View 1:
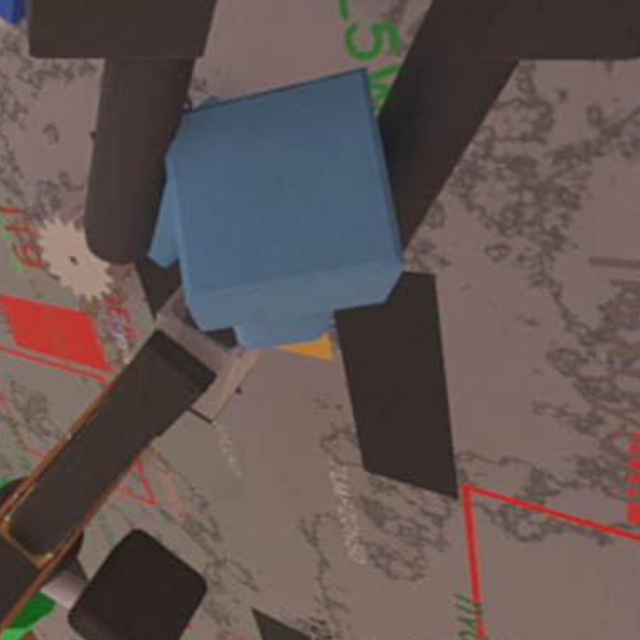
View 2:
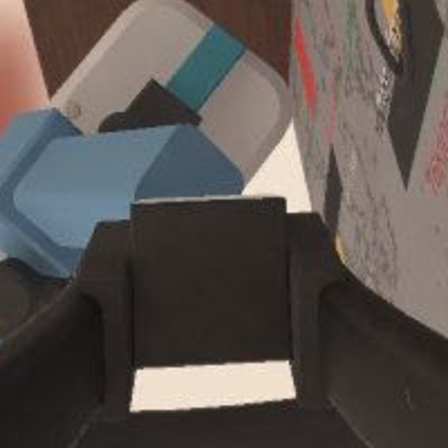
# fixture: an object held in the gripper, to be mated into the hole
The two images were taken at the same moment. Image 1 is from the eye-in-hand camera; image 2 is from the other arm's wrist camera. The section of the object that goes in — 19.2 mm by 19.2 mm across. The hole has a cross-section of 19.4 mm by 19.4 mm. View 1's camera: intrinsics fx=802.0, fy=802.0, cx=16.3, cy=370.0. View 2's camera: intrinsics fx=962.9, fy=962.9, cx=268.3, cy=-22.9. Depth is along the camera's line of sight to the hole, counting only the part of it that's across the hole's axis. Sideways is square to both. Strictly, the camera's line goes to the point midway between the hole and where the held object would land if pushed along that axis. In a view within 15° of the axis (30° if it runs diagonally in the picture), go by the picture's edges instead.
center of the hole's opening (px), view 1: (220, 307)
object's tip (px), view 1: (277, 302)
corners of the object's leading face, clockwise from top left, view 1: (226, 268), (316, 252), (331, 338), (238, 352)
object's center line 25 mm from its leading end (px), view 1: (276, 276)
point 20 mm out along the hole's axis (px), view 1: (243, 248)
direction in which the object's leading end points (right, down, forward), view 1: [0.31, 0.12, 0.94]
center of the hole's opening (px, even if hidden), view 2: (210, 263)
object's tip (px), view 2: (191, 189)
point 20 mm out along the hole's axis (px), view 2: (209, 254)
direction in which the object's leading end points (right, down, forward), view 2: [0.61, -0.18, -0.77]
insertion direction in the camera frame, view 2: [0.06, -0.20, -0.98]
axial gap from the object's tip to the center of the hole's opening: 13.5 mm
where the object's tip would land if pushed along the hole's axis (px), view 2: (190, 190)
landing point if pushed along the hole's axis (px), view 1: (259, 340)
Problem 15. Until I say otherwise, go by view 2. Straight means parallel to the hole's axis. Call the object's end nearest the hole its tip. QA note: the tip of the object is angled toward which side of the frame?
Right
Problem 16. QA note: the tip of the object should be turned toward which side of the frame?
Left
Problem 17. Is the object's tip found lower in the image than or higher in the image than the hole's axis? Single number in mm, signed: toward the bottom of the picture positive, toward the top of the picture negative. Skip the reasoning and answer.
-11.9
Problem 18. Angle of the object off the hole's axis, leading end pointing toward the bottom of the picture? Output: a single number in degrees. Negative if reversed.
-1
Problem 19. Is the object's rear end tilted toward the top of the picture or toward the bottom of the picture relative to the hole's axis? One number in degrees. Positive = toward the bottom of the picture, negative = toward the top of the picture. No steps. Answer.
+1
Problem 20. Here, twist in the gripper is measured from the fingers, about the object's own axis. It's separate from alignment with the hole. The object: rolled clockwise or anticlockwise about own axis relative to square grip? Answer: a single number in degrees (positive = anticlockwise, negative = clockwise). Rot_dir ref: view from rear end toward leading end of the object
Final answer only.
+5
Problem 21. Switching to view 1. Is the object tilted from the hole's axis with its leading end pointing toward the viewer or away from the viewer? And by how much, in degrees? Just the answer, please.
34 degrees away
